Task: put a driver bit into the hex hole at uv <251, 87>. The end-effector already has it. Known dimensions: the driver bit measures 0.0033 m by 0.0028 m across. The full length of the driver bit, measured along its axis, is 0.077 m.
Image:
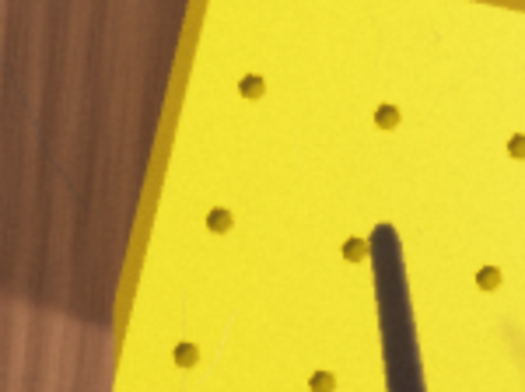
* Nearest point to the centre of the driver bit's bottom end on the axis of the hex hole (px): (296, 255)
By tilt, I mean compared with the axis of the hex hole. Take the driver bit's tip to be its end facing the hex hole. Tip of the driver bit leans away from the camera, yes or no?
Yes
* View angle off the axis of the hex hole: 17.9°
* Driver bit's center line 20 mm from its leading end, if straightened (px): (422, 329)
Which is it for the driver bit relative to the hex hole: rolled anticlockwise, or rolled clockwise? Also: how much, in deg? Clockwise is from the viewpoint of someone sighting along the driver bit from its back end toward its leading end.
Can't tell exactly from this view: somewhere between 11.0° clockwise and 23.0° anticlockwise. A closer look or another angle would help.
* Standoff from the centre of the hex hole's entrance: 54.0 mm
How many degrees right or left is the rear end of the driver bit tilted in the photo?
5.5° left.
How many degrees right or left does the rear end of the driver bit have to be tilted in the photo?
5.5° right.
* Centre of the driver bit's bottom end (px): (384, 236)
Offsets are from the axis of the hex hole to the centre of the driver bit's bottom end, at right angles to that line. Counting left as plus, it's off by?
-8.8 mm
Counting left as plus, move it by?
8.8 mm
